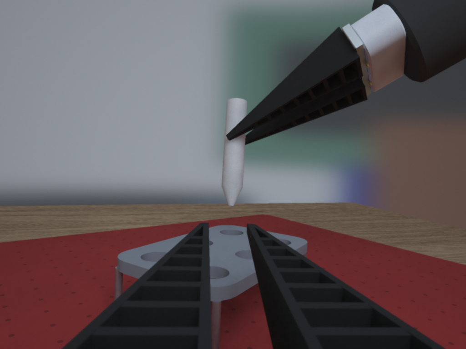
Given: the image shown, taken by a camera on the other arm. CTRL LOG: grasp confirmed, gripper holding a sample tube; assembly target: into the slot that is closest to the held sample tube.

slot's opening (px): (231, 232)
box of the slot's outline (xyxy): [219, 229, 243, 235]
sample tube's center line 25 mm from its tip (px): (232, 177)
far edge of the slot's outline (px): (231, 229)
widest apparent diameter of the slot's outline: 24 px
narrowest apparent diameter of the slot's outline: 6 px
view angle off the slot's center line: 76°
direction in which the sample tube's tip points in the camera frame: [-0.06, 0.98, -0.17]
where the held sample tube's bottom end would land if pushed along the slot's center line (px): (229, 232)

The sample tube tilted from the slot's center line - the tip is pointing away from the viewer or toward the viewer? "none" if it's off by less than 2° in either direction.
toward

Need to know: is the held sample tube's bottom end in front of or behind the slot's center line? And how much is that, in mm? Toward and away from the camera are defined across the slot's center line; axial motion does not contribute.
Can't tell exactly from this view: somewhere between 10.0 mm in front and 6.0 mm behind. I'd look again from closer, or from another side.
